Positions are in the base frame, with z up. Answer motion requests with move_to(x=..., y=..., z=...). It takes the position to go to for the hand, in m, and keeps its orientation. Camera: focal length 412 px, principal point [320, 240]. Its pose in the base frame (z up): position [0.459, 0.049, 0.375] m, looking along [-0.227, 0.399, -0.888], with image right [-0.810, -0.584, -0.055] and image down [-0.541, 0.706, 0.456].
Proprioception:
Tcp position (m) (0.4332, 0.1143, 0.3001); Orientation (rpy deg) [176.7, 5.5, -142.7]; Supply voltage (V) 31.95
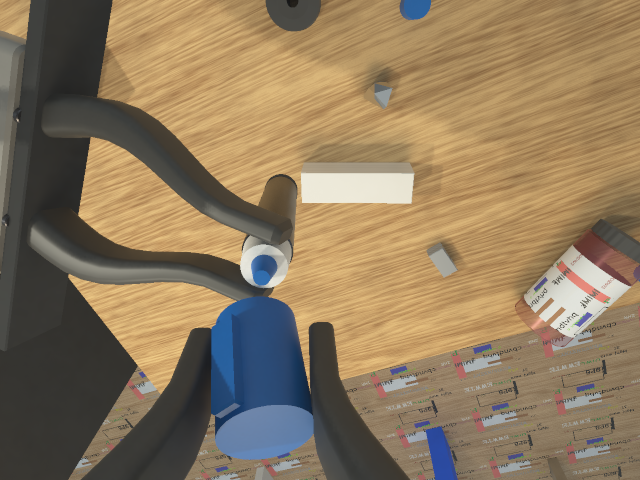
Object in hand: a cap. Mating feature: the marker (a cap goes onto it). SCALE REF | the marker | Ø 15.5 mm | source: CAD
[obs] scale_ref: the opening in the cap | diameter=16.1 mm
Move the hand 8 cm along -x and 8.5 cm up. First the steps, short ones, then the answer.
Now at (0.4332, 0.1143, 0.3001)
Move by (-0.0800, 0.0000, 0.0850)
x: 0.4332 - 0.0800 = 0.3532
y: 0.1143 + 0.0000 = 0.1143
z: 0.3001 + 0.0850 = 0.3851
So: move_to(x=0.3532, y=0.1143, z=0.3851)
